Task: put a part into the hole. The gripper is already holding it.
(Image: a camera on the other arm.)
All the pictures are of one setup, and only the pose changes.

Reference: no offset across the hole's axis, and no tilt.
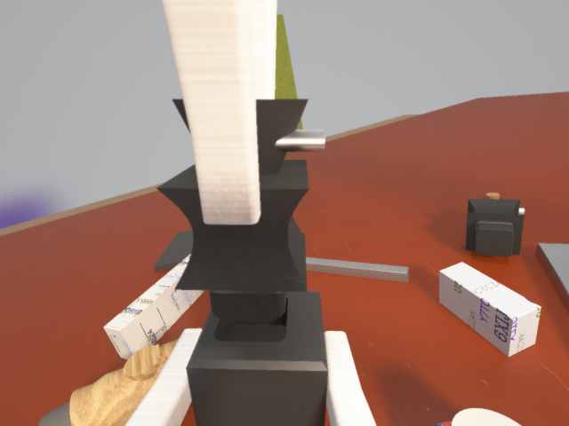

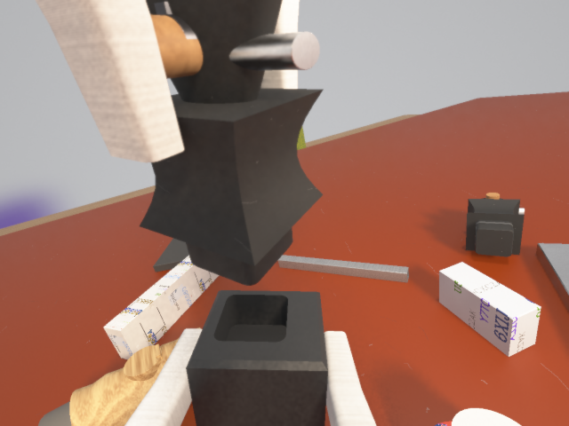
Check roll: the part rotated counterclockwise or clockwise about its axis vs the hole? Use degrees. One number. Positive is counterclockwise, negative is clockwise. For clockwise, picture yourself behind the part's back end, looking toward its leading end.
-27

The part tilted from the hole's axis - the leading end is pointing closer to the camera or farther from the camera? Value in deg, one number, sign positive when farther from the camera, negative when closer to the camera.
8

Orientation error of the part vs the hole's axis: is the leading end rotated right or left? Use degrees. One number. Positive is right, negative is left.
4

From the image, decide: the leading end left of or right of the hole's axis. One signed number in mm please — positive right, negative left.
-2
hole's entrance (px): [253, 315]

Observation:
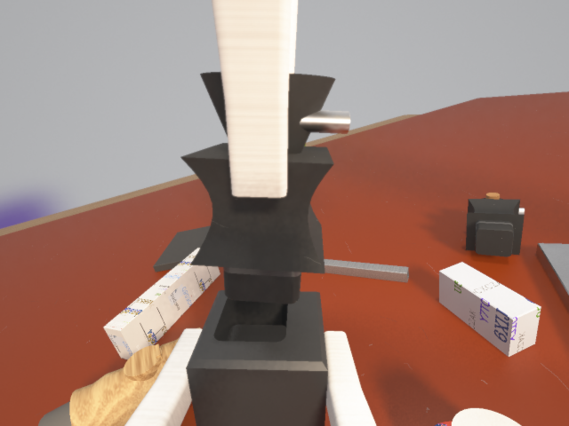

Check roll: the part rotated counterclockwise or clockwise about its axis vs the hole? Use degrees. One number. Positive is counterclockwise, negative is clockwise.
-2

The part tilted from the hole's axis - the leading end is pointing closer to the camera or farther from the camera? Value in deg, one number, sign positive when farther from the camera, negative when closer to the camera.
-2

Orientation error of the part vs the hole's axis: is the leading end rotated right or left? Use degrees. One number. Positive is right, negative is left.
-2

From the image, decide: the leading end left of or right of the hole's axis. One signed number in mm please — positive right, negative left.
5
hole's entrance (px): [253, 315]

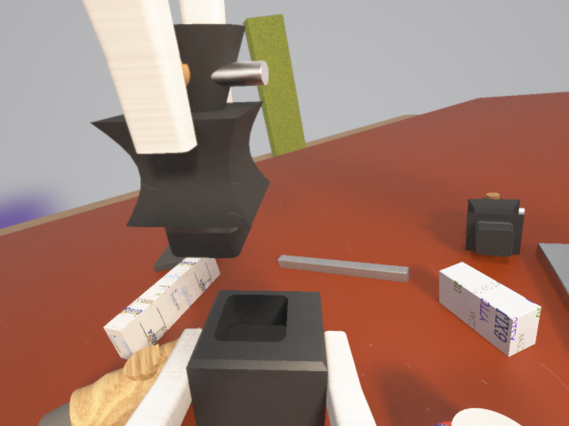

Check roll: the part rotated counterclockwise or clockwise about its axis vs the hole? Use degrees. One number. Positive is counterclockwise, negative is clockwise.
-4

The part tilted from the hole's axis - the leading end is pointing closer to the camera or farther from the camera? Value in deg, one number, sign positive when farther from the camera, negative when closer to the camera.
5

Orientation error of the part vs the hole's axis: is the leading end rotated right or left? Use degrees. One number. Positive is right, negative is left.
3

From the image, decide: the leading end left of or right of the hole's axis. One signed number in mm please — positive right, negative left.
-12
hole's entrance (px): [253, 315]

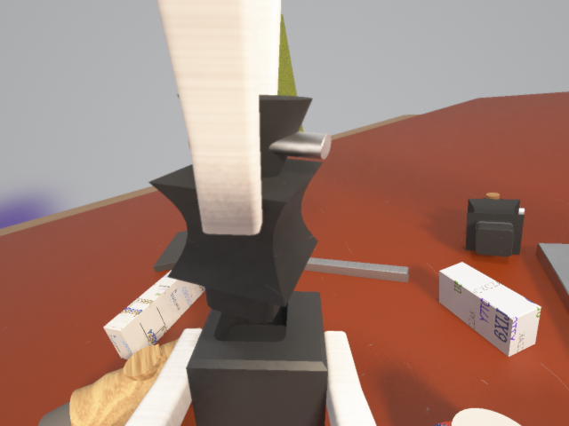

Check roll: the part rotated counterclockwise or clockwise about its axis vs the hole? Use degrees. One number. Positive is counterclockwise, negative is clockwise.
-17

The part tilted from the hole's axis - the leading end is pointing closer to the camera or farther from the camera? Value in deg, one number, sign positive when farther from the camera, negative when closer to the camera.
4

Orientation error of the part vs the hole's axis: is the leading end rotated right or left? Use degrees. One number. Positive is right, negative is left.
-1

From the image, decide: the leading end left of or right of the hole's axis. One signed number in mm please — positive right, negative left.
0
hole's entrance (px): [253, 315]

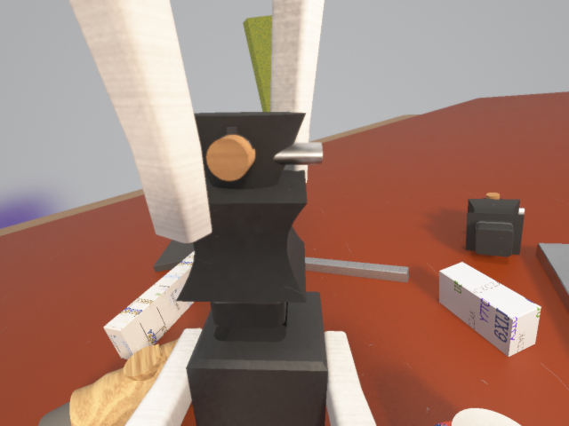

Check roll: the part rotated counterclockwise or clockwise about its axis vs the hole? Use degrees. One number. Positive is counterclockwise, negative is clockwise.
0

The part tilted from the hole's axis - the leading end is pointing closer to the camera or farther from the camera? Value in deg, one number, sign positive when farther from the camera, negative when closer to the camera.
0

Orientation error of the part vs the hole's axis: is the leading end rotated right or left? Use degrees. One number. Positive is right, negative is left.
1

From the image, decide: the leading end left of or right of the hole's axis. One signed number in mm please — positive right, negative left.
0
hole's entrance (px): [253, 315]

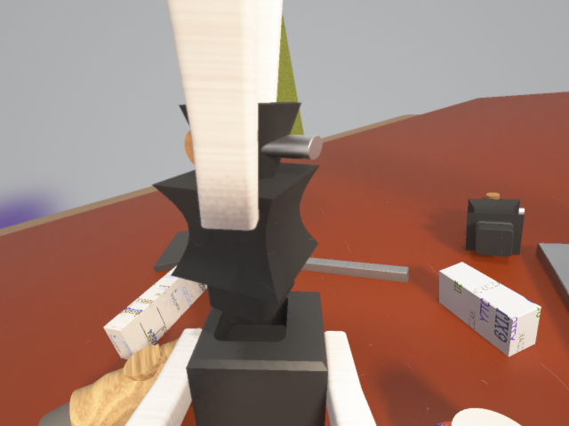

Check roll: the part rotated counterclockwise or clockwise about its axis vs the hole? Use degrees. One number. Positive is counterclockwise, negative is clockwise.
-21

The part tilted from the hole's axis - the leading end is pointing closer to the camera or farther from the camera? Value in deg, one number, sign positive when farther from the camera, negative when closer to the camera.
0

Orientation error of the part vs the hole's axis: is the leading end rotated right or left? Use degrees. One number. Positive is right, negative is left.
1

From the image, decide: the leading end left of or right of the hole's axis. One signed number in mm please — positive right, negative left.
1
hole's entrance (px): [253, 315]
